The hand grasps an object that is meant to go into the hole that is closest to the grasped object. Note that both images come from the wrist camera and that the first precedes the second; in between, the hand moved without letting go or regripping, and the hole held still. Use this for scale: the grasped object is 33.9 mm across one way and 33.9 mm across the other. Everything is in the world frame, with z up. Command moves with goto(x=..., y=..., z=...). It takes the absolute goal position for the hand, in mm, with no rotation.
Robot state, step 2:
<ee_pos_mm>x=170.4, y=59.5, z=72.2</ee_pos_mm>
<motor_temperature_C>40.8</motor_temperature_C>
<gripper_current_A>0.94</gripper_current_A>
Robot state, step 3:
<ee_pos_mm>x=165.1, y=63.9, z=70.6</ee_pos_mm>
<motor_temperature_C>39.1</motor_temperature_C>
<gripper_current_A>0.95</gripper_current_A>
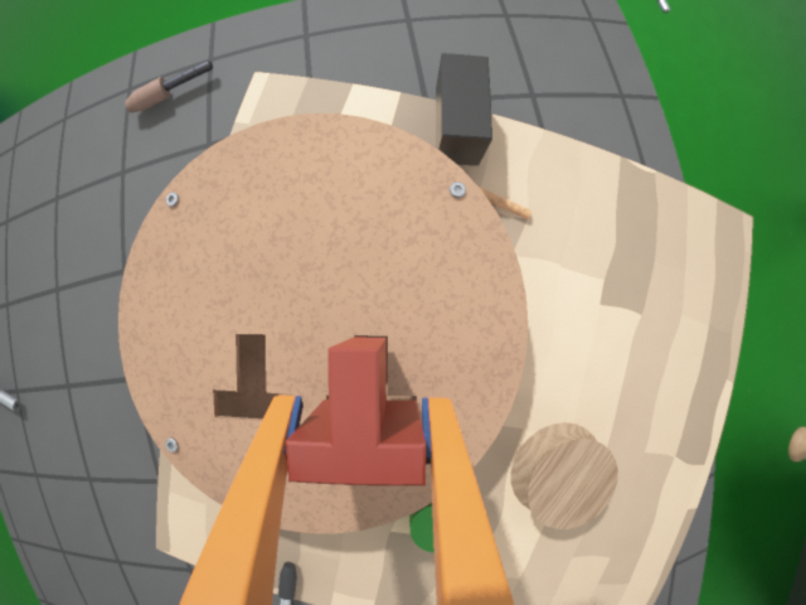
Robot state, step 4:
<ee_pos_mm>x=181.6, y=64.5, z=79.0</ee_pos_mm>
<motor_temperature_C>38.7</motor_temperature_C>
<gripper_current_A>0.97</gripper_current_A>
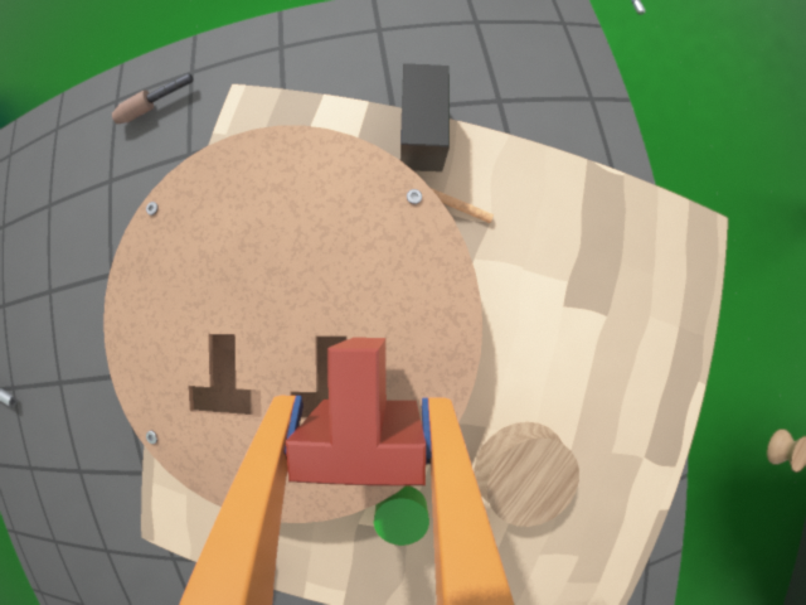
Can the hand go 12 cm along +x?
goto(x=301.6, y=64.5, z=79.0)
